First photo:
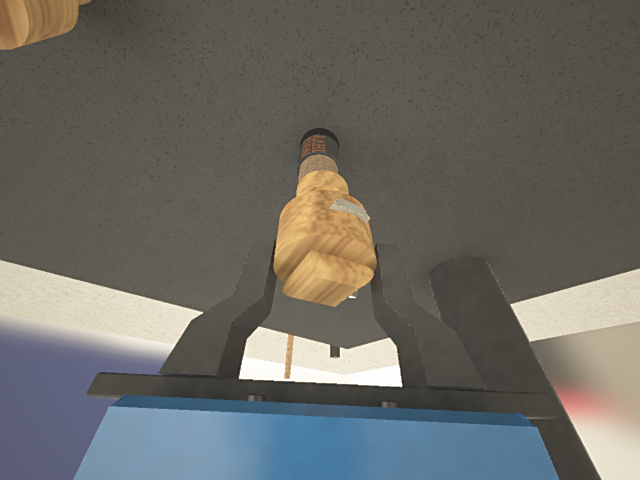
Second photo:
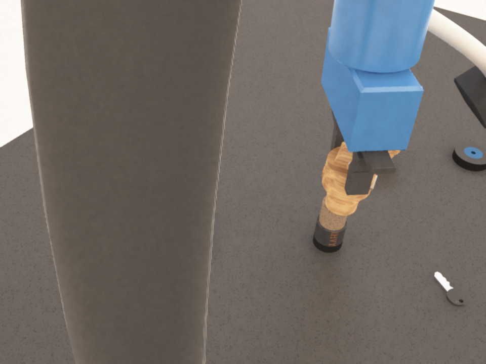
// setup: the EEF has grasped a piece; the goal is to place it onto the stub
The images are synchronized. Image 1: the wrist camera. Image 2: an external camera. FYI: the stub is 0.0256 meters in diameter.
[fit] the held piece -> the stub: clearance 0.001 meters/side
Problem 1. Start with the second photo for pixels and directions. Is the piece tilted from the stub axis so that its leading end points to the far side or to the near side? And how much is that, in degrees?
Far side, 1°
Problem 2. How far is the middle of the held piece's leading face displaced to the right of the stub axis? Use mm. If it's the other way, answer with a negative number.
4.5
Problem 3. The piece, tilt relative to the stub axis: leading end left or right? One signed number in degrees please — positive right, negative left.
-2
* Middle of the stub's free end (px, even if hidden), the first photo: (318, 195)
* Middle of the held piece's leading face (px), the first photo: (322, 192)
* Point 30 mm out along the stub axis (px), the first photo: (316, 233)
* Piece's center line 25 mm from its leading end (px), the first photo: (323, 222)
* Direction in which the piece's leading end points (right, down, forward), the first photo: [-0.02, -0.76, 0.65]
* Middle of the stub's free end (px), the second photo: (336, 203)
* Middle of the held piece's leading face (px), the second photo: (340, 204)
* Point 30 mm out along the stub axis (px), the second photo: (341, 180)
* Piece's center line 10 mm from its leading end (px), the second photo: (342, 196)
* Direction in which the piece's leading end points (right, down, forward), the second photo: [-0.06, 0.71, 0.70]
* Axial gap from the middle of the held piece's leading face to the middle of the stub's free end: 1.2 mm
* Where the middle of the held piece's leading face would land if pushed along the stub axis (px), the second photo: (340, 205)
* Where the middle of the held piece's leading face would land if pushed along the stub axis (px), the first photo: (322, 190)
